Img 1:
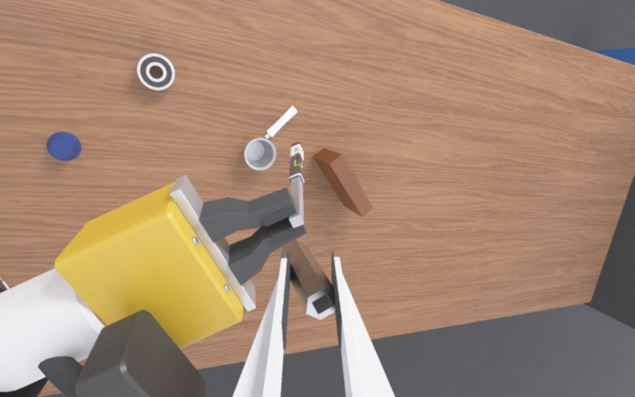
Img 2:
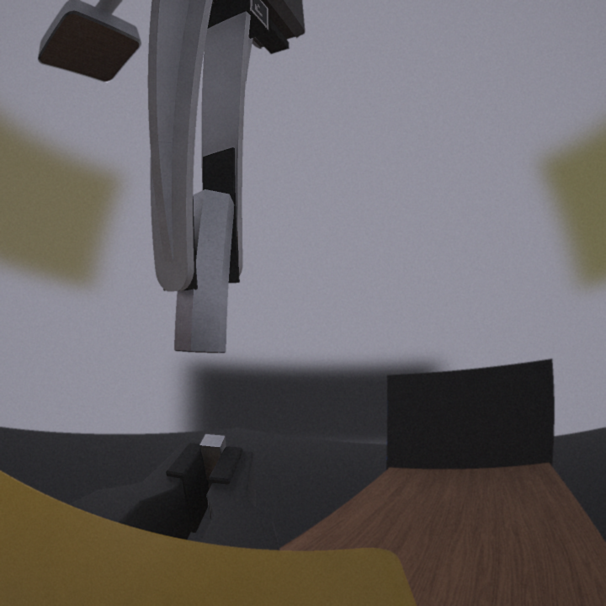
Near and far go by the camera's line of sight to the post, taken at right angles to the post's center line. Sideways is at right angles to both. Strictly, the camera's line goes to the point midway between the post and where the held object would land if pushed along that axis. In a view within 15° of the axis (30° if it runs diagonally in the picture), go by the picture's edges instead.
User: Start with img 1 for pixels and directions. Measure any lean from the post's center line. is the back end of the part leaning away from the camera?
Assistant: no
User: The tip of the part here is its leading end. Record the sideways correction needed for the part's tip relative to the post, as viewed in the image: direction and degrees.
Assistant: Right, 15.3°
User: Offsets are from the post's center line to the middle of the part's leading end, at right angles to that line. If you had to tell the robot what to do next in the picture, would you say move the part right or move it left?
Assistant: I'd say move it right.
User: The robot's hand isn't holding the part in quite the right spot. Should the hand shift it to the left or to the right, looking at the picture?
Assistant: It should shift it to the right.
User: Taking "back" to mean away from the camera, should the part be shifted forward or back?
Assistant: forward
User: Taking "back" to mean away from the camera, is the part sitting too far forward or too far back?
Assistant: too far back
